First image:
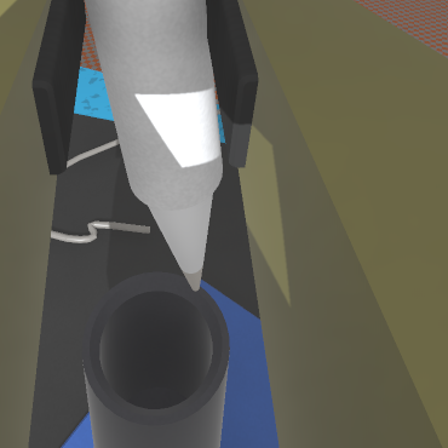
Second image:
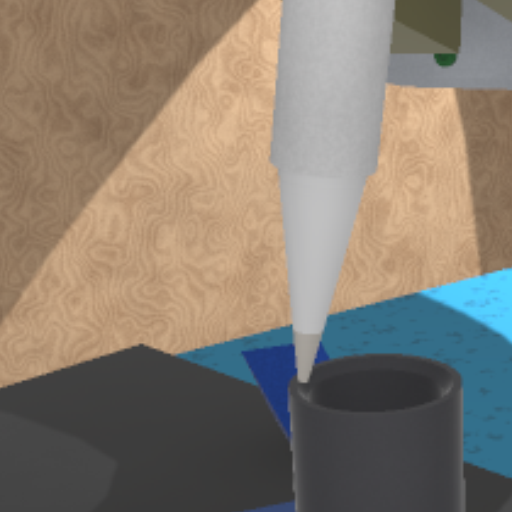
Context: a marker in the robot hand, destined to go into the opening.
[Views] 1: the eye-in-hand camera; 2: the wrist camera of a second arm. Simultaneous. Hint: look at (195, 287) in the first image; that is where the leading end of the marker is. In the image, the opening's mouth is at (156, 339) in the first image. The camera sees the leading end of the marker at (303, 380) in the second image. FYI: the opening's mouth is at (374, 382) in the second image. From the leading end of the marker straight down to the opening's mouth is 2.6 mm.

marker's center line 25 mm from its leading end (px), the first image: (183, 217)
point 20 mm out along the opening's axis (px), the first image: (155, 279)
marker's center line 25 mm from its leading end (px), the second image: (315, 246)
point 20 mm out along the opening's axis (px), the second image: (370, 277)
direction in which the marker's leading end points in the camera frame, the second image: [-0.08, 0.92, 0.38]
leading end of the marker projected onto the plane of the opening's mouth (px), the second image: (303, 393)
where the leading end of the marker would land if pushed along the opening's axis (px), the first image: (195, 294)
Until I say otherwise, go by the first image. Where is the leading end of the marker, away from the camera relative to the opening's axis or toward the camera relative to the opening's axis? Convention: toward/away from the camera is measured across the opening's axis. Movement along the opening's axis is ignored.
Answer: away
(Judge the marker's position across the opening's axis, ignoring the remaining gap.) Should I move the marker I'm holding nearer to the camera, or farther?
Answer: I should move it nearer.
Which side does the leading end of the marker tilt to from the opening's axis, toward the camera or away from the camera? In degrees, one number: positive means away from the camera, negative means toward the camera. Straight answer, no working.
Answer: 4
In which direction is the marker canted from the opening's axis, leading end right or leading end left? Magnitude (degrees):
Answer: 7° right
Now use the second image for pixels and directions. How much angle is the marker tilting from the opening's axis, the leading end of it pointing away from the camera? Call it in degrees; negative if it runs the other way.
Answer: 1
